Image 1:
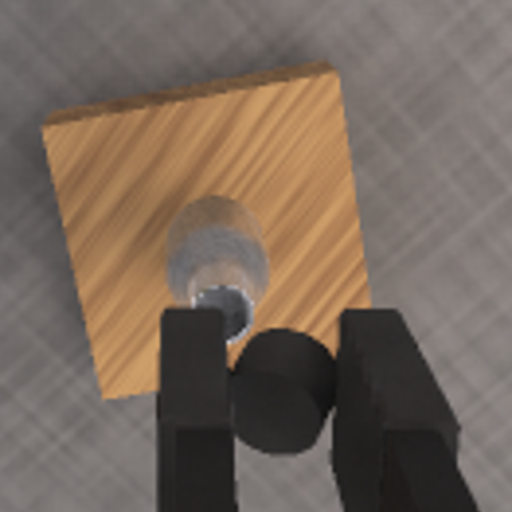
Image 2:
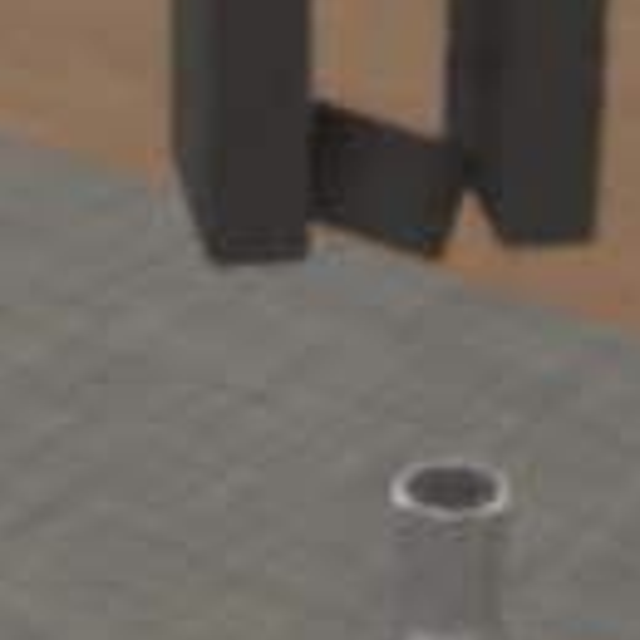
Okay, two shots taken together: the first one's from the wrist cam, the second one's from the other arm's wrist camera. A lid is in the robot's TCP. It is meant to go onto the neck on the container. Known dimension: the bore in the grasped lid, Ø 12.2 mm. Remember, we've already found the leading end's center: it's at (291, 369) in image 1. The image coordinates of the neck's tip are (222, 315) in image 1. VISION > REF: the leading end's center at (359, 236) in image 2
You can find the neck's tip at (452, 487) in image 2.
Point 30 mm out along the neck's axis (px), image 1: (228, 378)
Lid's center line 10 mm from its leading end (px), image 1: (271, 409)
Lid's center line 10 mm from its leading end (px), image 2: (393, 135)
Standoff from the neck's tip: 28 mm
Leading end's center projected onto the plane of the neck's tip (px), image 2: (354, 497)
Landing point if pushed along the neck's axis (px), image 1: (277, 312)
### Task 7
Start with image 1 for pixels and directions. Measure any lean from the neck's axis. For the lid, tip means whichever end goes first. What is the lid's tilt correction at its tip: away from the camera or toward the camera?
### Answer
The tip needs 15° away from the camera.
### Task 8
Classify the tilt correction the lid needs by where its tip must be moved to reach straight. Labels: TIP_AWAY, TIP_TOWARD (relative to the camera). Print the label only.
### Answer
TIP_AWAY
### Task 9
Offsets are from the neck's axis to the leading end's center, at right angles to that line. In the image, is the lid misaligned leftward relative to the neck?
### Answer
No
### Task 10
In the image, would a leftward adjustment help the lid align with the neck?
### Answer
Yes
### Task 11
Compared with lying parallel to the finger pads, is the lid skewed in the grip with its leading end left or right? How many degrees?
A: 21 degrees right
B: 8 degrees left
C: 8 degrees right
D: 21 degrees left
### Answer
A
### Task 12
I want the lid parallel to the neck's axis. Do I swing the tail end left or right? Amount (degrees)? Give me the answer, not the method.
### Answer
24 degrees right
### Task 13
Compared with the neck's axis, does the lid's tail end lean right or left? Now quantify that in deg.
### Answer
24 degrees left
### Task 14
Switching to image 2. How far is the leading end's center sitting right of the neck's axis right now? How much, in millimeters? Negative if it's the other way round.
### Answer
-9
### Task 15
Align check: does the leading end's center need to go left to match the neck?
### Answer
No
